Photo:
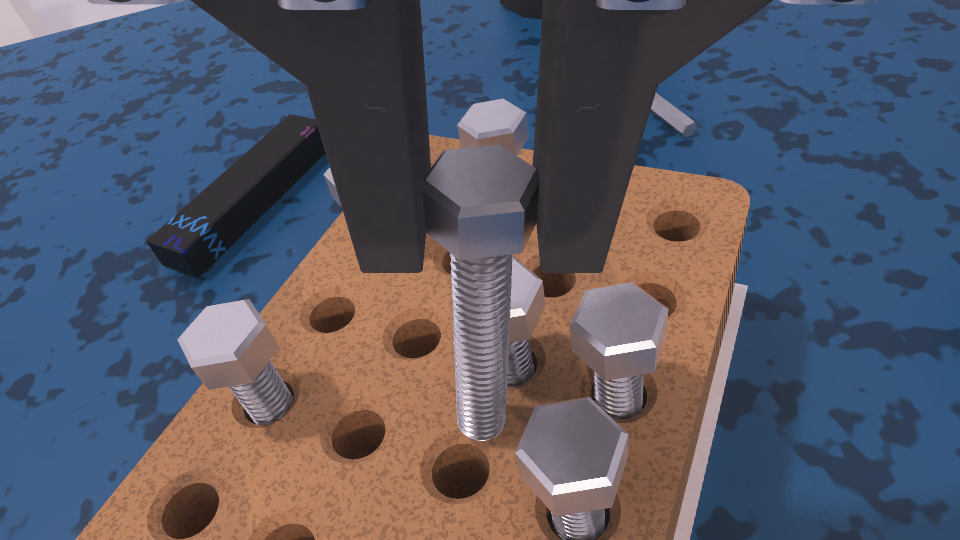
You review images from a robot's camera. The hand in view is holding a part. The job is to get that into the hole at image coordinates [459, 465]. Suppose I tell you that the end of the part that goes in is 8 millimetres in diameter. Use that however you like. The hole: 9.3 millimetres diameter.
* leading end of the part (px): (481,421)
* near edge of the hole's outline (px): (466,492)
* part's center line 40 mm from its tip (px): (481,236)
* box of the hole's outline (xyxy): [429, 439, 488, 494]
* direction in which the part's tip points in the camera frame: [0.00, 0.72, 0.69]
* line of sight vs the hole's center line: 29°
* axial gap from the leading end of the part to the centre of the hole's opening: 1 mm
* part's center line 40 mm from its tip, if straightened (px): (434,247)
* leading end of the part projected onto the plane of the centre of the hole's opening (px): (482,423)

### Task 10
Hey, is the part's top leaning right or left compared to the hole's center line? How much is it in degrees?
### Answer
right, 8°

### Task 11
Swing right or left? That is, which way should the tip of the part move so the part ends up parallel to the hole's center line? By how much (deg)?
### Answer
right, 8°

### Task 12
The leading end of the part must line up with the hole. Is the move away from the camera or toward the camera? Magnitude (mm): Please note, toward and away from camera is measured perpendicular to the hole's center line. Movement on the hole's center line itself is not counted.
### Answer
toward, 6 mm

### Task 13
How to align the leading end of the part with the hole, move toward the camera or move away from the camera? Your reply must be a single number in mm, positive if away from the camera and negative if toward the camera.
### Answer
-6
